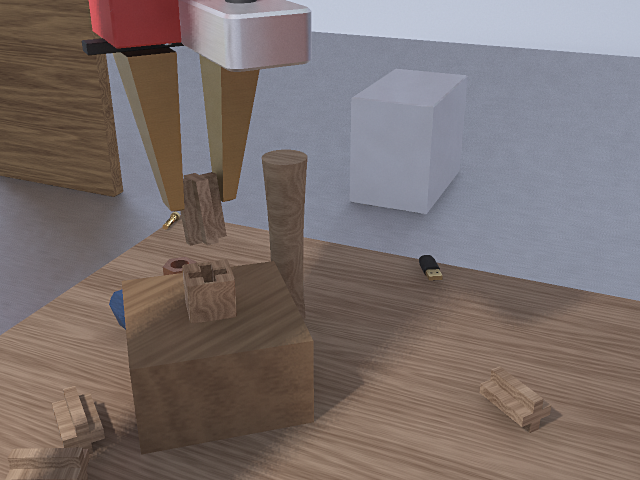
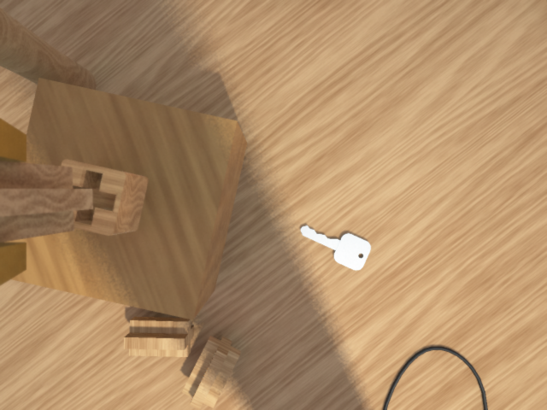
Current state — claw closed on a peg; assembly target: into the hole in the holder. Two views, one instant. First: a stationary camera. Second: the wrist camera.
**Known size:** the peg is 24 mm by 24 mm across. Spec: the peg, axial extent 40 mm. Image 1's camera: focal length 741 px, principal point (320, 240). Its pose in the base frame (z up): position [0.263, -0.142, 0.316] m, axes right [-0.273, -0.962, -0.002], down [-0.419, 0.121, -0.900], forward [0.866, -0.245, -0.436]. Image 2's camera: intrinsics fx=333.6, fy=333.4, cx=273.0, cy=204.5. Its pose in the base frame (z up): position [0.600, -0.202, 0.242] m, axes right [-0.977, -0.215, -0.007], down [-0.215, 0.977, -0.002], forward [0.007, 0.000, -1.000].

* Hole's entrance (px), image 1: (207, 272)
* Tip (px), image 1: (206, 239)
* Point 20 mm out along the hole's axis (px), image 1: (205, 244)
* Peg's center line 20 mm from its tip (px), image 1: (201, 208)
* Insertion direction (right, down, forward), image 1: [0.00, 0.90, 0.44]
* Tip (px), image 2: (64, 199)
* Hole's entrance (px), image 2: (87, 197)
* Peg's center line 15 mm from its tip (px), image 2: (29, 200)
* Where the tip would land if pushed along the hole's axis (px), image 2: (100, 200)
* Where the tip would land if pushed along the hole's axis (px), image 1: (209, 276)
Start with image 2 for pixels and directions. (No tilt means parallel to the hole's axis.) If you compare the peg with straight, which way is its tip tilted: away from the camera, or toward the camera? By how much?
Toward the camera, 9.4 degrees
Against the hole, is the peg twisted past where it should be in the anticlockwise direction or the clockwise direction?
anticlockwise
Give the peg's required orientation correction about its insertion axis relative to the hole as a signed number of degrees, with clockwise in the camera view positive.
12.4°
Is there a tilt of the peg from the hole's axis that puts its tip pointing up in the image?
Yes
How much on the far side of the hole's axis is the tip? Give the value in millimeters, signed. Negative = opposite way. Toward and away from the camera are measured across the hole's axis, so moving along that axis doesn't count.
-6.1
